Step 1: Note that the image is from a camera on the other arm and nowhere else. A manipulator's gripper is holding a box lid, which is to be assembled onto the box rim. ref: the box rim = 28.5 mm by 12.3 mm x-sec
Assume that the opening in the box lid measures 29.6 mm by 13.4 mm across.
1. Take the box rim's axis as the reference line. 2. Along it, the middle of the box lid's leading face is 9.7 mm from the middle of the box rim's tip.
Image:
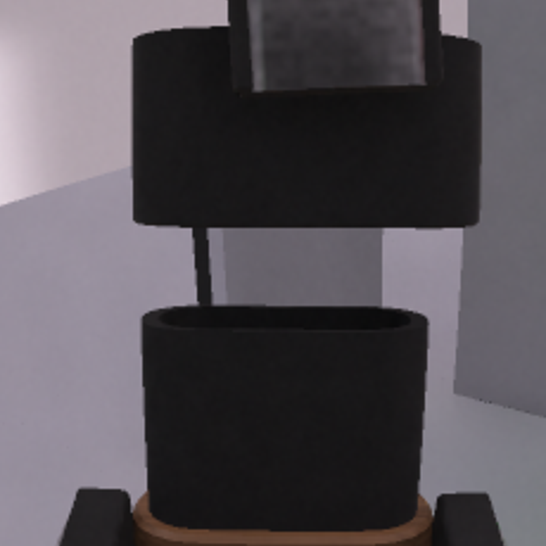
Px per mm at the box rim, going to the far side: 2.0
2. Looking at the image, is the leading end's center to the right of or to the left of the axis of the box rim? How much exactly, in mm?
Right, 2 mm
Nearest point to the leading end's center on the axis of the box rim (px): [285, 218]
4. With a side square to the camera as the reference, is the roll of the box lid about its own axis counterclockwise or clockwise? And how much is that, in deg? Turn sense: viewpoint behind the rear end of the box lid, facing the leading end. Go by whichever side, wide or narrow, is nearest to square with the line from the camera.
Counterclockwise, 6 degrees
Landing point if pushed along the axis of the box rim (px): [306, 321]
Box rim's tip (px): [285, 317]
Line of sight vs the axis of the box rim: 78 degrees
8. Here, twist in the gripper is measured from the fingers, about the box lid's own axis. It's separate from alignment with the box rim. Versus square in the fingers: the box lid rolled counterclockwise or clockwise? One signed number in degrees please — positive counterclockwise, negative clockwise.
4
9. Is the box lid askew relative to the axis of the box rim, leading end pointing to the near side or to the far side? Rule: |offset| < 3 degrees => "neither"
neither
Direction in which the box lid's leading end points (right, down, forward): [0.00, 0.98, 0.19]
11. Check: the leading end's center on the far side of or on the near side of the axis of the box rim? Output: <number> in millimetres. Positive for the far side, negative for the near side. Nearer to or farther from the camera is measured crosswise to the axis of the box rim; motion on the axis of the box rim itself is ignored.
-2
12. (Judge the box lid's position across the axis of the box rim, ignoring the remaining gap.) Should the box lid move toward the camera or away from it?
away
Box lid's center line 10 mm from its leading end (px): [308, 114]
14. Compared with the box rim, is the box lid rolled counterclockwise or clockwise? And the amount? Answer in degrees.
Counterclockwise, 4 degrees
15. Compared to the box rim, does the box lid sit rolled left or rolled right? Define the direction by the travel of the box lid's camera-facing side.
Right
